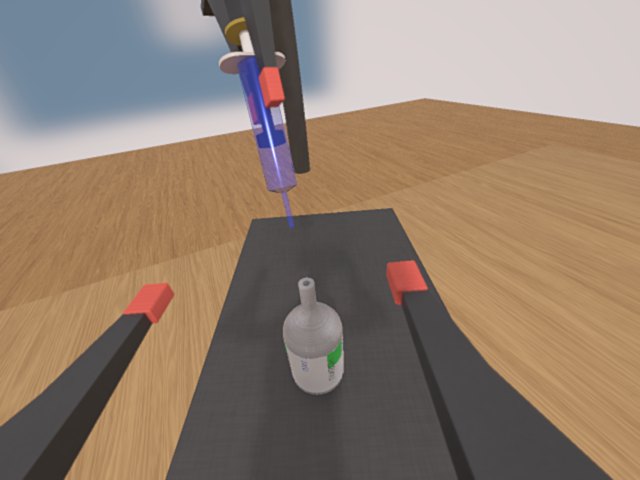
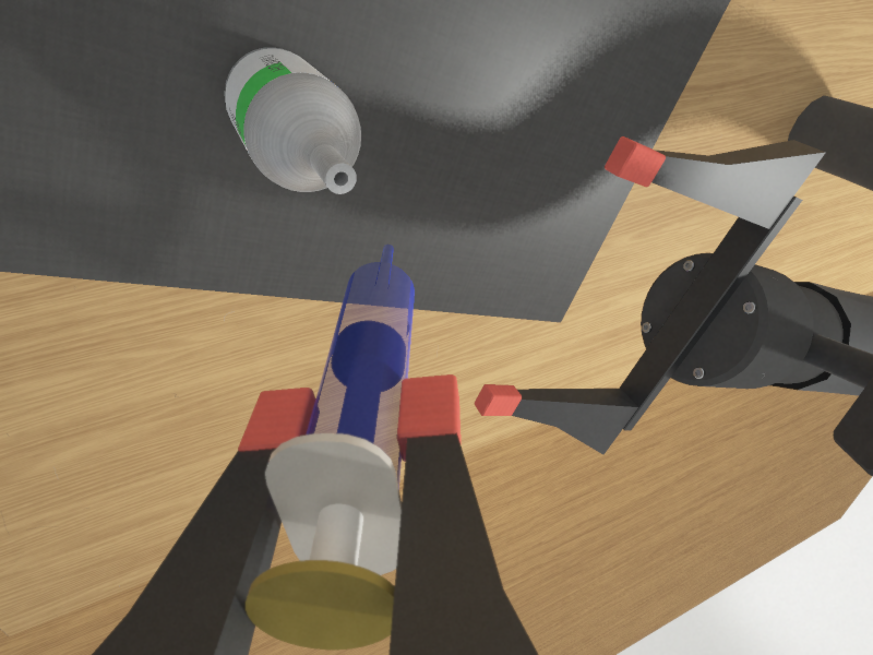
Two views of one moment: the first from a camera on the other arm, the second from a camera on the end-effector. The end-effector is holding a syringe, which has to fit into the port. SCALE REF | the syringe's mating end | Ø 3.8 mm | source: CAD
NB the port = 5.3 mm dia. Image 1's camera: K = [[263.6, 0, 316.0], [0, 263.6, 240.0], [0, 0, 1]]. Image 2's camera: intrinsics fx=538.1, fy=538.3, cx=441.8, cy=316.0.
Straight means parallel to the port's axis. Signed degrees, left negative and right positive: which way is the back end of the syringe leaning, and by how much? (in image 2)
-26°

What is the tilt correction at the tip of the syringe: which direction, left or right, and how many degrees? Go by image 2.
Left, 26°

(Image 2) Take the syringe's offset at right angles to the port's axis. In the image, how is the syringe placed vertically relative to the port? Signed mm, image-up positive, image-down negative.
-4 mm

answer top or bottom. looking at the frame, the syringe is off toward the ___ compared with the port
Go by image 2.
bottom
